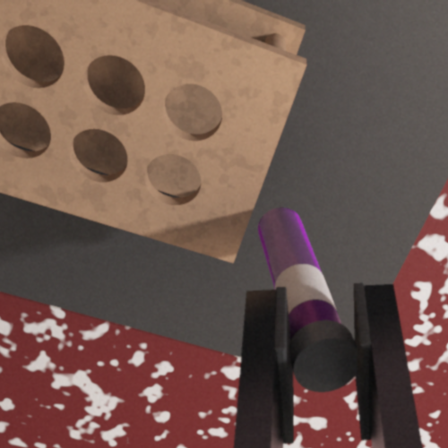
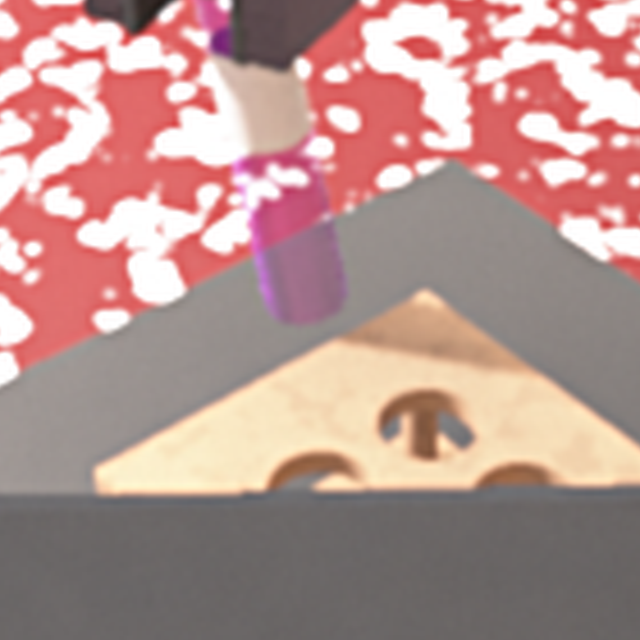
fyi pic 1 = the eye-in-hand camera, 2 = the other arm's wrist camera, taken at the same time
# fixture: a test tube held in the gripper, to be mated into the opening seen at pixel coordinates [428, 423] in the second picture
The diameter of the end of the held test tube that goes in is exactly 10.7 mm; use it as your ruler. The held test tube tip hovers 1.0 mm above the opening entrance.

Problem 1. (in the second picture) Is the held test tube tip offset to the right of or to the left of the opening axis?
Left
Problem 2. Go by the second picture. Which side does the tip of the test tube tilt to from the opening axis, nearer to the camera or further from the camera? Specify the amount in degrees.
5° nearer
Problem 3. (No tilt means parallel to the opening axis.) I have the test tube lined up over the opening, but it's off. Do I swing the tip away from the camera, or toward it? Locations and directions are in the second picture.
Away from the camera.
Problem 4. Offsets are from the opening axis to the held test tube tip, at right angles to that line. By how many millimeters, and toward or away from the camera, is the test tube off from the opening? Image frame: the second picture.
22.0 mm away from the camera.
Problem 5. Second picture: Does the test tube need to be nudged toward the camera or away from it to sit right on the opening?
Toward it
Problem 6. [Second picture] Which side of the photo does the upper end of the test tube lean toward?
The left.
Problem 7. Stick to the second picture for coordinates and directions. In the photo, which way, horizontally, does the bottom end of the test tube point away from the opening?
Right
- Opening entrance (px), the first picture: (172, 180)
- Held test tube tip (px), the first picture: (279, 225)
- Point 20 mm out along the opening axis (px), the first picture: (161, 223)
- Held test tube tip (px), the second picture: (308, 303)
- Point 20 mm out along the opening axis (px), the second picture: (430, 298)
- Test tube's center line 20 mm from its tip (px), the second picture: (280, 176)
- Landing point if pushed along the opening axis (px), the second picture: (309, 309)
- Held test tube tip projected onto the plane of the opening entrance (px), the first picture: (279, 223)
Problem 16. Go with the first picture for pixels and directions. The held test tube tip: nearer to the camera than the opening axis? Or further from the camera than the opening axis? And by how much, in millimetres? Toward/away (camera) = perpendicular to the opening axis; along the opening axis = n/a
6.8 mm further
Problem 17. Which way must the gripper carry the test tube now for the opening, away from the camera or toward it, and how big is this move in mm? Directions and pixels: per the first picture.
Toward the camera, 6.8 mm.
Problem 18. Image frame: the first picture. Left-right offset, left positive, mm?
-25.9 mm
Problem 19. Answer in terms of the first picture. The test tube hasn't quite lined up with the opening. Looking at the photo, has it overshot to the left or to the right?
It has overshot to the right.
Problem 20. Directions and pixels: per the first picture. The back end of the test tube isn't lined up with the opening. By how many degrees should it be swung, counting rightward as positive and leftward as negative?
-10°
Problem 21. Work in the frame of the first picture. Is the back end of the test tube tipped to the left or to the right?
right
